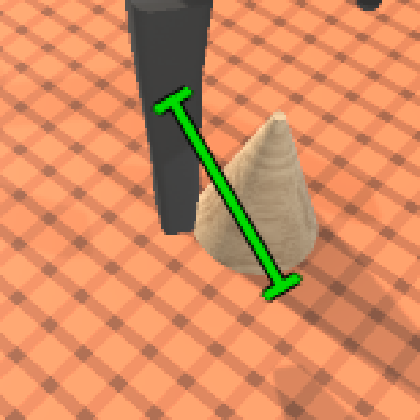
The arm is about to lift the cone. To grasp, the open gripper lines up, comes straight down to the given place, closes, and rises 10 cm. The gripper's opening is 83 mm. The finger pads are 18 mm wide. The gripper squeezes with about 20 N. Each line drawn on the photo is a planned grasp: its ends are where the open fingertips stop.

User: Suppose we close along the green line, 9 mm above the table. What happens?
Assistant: It's held firmly, and lifts cleanly.
